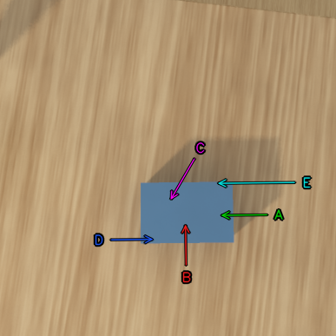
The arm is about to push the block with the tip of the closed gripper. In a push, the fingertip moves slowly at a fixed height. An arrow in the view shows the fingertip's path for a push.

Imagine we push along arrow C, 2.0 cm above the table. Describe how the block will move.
It slides, and turns counterclockwise by about 15° (seen from above).
